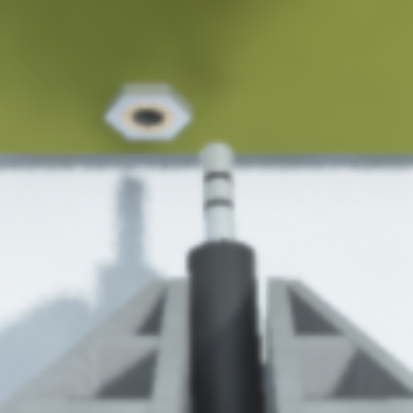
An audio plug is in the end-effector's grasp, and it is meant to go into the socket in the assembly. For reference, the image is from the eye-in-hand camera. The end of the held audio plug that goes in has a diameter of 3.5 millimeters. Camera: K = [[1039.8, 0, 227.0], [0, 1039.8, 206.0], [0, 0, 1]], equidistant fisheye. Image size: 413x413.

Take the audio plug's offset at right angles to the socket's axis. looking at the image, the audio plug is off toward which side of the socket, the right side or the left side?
the right side
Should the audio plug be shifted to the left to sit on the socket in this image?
Yes
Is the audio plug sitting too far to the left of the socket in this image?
No
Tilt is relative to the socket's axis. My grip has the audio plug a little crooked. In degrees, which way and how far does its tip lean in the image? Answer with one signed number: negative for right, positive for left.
2°
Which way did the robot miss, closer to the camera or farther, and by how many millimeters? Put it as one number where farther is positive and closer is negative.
+2 mm
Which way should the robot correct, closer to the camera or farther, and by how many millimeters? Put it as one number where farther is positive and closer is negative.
-2 mm
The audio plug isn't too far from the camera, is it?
Yes, it is.
